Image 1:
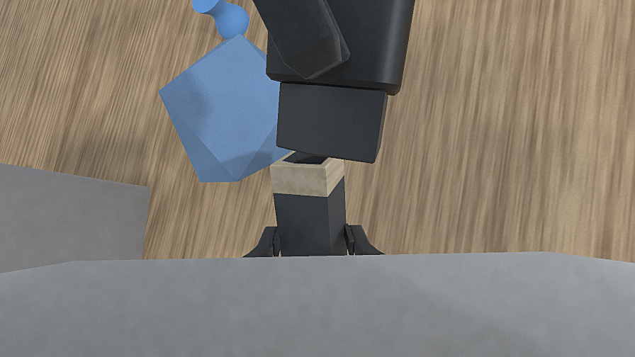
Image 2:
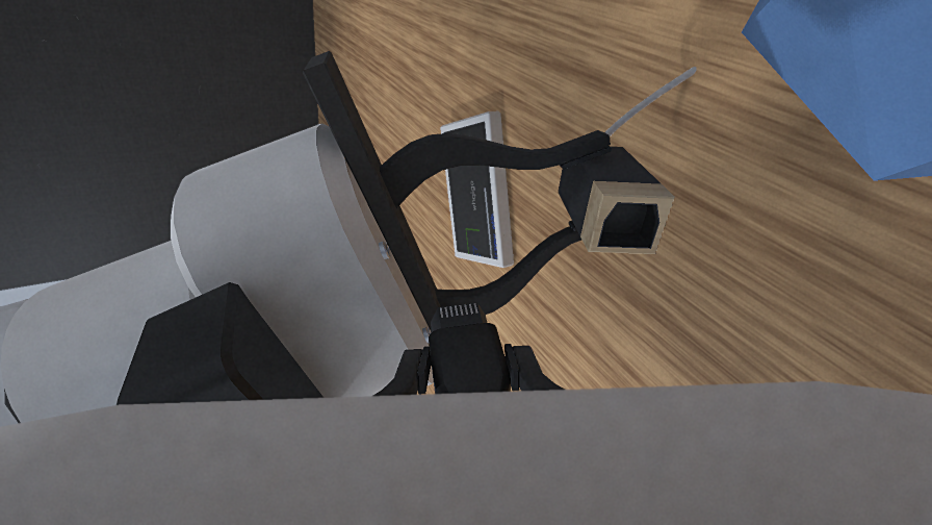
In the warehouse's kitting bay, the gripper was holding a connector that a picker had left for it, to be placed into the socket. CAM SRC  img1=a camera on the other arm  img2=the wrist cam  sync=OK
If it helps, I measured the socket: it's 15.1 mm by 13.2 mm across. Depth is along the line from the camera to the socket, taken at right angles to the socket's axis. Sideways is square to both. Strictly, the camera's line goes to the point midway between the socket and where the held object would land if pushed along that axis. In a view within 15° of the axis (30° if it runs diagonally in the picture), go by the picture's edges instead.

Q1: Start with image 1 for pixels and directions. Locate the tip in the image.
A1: (332, 148)
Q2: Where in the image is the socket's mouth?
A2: (308, 156)
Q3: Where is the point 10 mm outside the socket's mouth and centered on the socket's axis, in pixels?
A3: (306, 125)
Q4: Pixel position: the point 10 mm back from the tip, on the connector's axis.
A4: (340, 74)
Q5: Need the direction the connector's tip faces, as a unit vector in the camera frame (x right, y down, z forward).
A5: [-0.10, 0.96, 0.25]
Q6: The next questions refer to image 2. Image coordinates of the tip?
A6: (458, 321)
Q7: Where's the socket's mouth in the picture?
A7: (630, 226)
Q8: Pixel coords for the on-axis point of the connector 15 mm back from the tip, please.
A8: (467, 366)
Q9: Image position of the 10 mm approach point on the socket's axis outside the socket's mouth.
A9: (644, 244)
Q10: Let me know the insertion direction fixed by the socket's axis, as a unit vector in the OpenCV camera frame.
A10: [-0.03, -0.54, 0.84]
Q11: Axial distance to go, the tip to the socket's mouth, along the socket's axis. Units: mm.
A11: 15 mm
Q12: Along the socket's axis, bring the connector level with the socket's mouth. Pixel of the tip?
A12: (457, 287)
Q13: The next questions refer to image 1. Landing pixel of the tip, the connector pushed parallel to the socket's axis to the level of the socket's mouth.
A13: (336, 242)
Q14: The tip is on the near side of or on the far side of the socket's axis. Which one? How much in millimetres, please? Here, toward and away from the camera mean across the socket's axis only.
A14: 52 mm to the near side
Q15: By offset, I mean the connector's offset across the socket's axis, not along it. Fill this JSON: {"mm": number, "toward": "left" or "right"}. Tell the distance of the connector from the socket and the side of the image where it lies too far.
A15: {"mm": 5, "toward": "right"}
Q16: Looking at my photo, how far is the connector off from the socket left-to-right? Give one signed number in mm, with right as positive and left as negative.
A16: +5 mm
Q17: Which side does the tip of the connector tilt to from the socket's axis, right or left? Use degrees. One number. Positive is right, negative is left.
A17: -10
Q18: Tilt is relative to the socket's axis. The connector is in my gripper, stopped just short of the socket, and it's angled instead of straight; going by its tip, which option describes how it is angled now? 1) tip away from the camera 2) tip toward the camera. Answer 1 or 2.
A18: 2
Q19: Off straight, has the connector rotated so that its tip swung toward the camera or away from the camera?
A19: Toward the camera
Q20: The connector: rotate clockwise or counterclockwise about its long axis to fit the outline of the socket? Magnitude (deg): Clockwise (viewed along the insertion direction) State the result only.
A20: 5° clockwise
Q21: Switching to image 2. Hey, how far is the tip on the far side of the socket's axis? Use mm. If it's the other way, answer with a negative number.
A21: 2
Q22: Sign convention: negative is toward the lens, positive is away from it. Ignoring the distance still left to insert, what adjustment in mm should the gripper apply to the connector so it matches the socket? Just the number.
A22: -2
